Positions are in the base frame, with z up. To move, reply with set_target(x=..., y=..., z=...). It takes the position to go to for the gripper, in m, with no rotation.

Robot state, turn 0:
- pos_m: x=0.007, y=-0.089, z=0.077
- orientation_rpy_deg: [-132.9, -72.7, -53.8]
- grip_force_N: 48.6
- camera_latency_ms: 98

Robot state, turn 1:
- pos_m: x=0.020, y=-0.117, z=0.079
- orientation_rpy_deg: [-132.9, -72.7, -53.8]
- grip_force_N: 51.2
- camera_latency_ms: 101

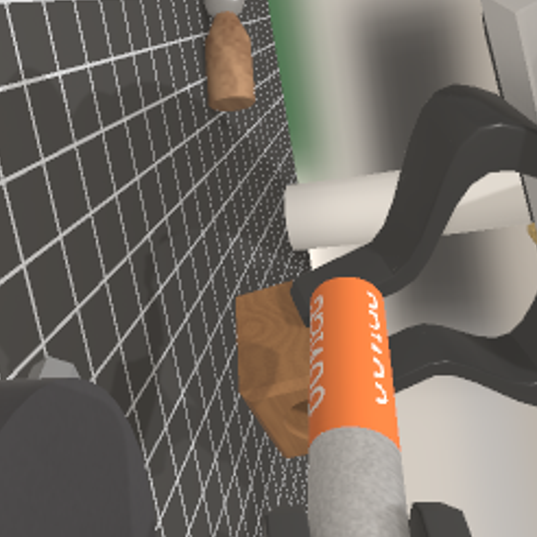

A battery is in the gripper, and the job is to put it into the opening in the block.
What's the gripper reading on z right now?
0.079
